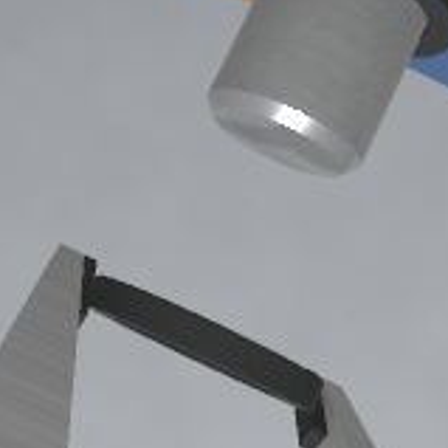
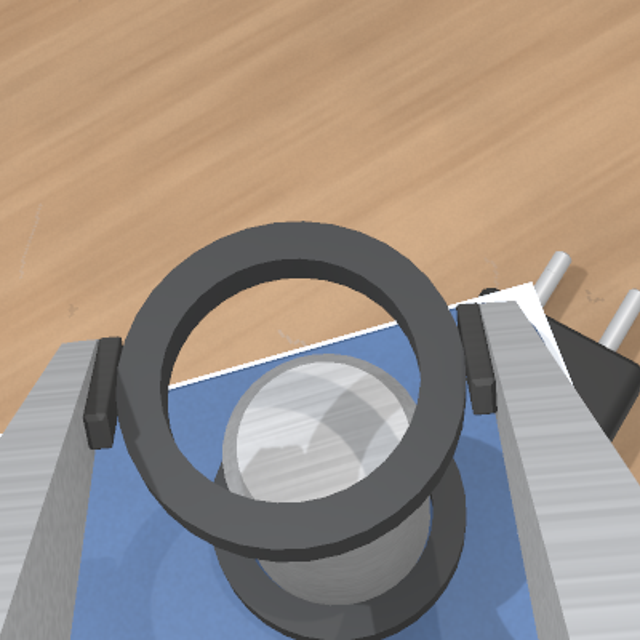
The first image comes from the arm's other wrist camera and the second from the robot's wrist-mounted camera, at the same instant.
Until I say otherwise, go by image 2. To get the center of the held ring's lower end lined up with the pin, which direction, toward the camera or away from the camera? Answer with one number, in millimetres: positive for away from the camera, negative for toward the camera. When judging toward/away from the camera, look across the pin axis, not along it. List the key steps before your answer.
Image 2: leading end at (293, 392), pin at (323, 443)
Image 1: leading end at (209, 328), pin at (277, 143)
Let g be the gap along the axis, d the offset away from image 2's camera, and s the offset to the right in image 2
s ≈ -2.0 mm
In image 2 it looks 5.7 mm out along the axis: 0.34 g + 0.94 d + 0.01 s = 5.7
In image 1 it looks 27.4 mm out along the axis: 0.97 g + 0.26 d - 0.03 s = 27.4
Solving: g = 29.4 mm, d = -4.6 mm
Final answer: 4.6
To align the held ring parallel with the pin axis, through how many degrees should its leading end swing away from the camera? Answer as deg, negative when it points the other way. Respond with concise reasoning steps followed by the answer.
If it were straight, the held ring would be seen about 22° from end-on
It's seen about 23° from end-on
Its back end leans 23 - 22 = 1° away from the camera, so its leading end points toward the camera
Final answer: 1
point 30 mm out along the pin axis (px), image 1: (190, 325)
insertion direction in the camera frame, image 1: [0.43, -0.88, 0.18]
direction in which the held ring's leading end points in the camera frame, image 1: [0.43, -0.89, 0.17]
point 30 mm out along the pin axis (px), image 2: (302, 344)
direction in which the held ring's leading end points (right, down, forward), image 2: [0.10, 0.52, 0.85]
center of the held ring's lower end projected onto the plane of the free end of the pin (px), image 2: (315, 484)
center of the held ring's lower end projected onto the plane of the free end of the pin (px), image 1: (297, 143)
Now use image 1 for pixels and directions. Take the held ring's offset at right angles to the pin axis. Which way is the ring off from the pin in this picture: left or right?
right
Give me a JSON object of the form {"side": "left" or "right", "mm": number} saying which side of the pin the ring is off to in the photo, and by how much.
{"side": "right", "mm": 2.6}
